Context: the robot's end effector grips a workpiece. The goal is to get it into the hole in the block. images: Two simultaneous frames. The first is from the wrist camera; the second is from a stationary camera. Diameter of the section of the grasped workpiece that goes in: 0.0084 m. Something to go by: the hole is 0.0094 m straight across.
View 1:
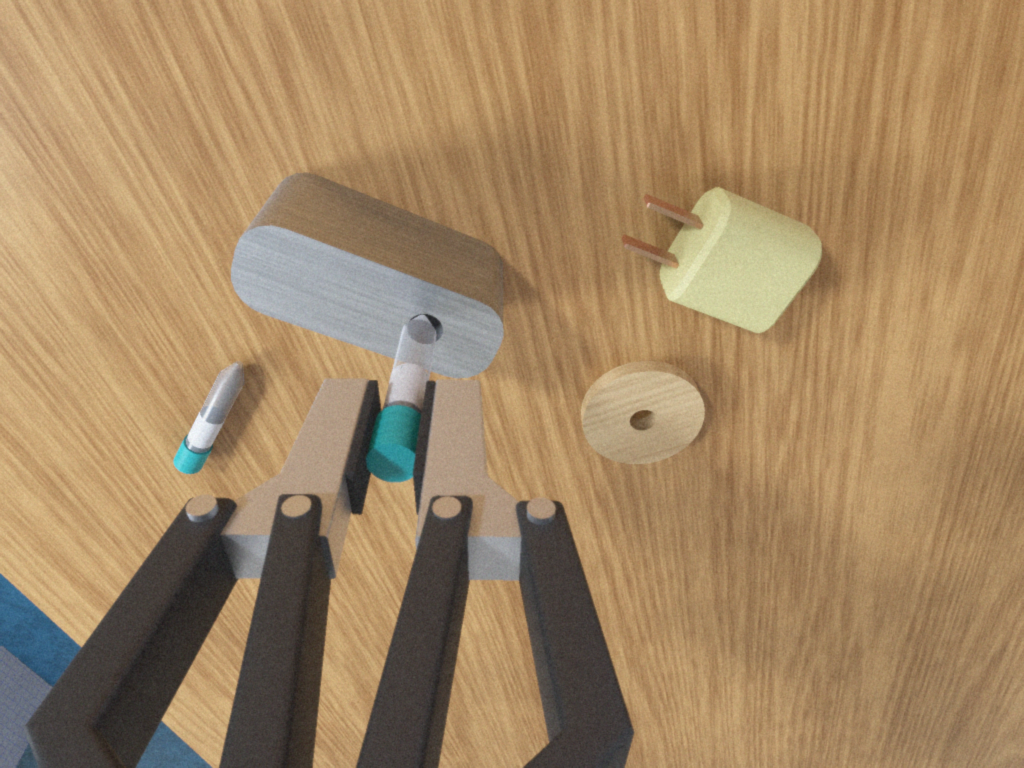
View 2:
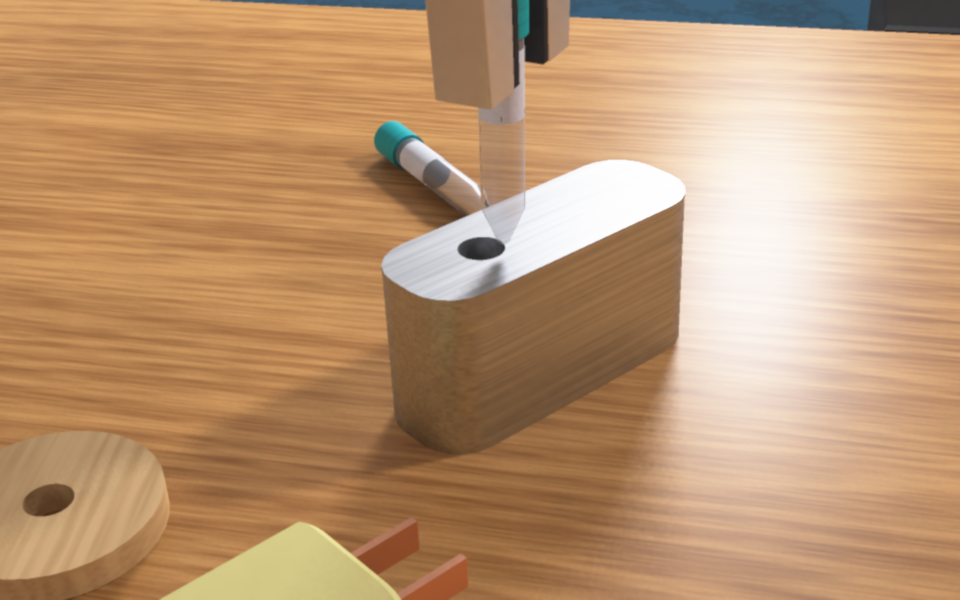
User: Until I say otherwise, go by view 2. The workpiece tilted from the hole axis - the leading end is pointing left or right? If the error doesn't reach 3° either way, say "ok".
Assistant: ok
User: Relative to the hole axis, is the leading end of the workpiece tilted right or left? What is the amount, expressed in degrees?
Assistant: left, 1°
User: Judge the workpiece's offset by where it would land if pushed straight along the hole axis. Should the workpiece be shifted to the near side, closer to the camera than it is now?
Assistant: No
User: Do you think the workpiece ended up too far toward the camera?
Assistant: Yes
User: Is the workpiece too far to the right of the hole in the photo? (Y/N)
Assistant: Y
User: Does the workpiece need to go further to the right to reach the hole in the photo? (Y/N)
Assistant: N
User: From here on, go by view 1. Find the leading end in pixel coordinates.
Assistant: (422, 318)
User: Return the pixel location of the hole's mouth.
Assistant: (425, 329)
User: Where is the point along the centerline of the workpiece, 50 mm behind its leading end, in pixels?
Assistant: (395, 450)
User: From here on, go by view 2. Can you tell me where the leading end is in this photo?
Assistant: (503, 241)
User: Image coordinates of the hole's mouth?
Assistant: (481, 248)
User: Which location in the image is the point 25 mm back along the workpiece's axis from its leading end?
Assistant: (501, 122)
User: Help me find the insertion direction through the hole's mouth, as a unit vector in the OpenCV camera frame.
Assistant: [0.04, 0.85, 0.52]
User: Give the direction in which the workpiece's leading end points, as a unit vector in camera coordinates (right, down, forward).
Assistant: [0.02, 0.85, 0.52]
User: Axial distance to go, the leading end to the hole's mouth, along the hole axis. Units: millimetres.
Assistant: 2 mm
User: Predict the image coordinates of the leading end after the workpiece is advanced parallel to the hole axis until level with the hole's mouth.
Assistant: (504, 252)
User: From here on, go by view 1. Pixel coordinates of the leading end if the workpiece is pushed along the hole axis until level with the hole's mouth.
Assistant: (423, 313)
